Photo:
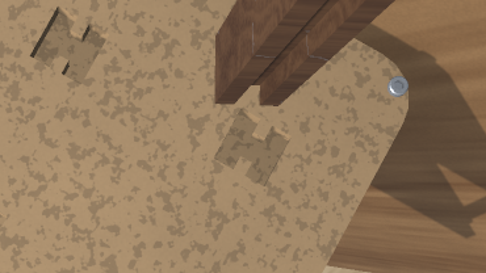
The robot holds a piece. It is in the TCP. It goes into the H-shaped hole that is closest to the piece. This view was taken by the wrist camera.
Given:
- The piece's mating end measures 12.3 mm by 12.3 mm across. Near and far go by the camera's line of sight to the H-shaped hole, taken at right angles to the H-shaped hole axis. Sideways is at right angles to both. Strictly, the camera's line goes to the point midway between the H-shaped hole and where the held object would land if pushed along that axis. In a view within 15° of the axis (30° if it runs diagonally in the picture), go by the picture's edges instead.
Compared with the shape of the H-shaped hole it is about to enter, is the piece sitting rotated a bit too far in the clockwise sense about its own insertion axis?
No
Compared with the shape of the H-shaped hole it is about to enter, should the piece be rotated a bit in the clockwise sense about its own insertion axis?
Yes
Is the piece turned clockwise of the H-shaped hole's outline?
No.
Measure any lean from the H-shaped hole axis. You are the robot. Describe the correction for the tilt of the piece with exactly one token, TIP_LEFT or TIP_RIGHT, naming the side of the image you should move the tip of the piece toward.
TIP_RIGHT
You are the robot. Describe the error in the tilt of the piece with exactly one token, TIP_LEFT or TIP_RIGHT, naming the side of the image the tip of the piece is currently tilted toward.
TIP_LEFT
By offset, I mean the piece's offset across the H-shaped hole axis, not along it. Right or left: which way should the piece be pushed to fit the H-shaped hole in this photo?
It should be pushed to the right.
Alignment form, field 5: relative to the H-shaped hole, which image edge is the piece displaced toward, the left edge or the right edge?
Left edge
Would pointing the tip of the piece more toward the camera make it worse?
No
